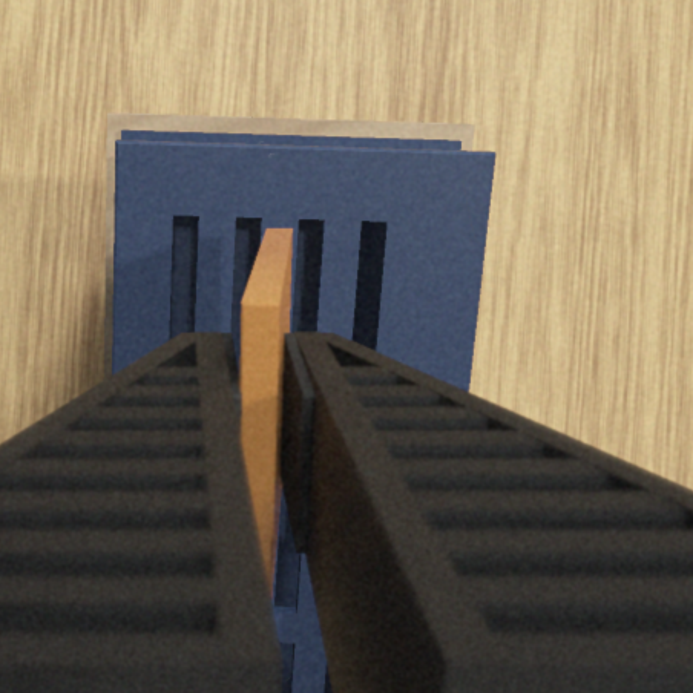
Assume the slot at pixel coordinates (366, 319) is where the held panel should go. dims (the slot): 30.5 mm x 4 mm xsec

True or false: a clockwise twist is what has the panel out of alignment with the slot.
False
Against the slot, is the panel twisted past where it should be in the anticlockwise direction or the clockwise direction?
anticlockwise
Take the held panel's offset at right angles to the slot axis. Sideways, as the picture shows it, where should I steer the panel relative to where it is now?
Further right
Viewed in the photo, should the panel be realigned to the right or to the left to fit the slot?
Right
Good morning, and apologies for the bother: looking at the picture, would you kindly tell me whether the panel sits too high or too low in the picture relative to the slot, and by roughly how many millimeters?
Too high, by 1.9 mm
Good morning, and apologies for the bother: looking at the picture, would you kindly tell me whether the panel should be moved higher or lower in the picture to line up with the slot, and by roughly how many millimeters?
Lower, by 1.9 mm
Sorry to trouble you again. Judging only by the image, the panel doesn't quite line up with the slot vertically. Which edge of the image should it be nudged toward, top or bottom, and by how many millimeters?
Bottom, 1.9 mm
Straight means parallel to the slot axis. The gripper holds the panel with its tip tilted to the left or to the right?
The tip is tilted to the right.
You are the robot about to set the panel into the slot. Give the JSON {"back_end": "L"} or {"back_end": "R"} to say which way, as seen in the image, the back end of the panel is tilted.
{"back_end": "L"}
